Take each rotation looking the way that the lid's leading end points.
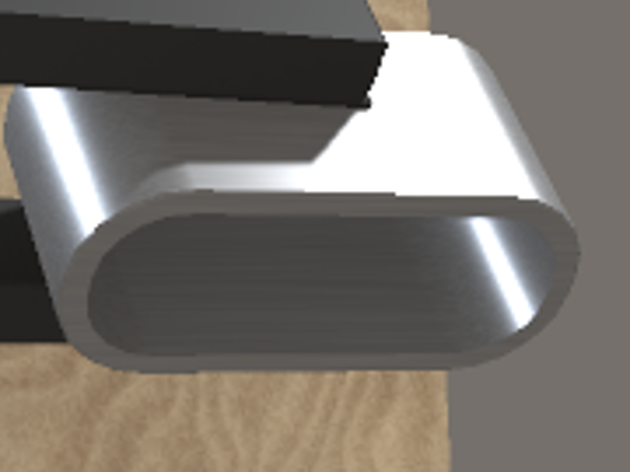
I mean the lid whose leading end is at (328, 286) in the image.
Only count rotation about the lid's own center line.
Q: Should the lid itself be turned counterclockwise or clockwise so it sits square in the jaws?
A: Counterclockwise

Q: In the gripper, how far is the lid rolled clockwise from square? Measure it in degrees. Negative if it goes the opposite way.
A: 2
